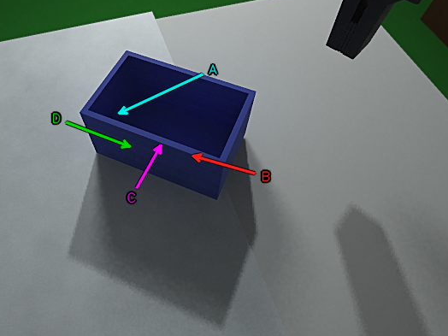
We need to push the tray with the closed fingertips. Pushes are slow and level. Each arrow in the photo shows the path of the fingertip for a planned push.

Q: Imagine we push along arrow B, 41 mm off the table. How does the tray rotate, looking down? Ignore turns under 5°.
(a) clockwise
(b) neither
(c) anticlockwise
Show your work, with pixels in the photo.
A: The push goes from (254, 173) to (193, 156).
In the photo, it goes mostly left.
The center of mass is at (171, 127). Projected to the push's height, it's at (170, 110).
The push's line passes below the center of mass.
Pushing left, below the center of mass, turns it clockwise.
Answer: a
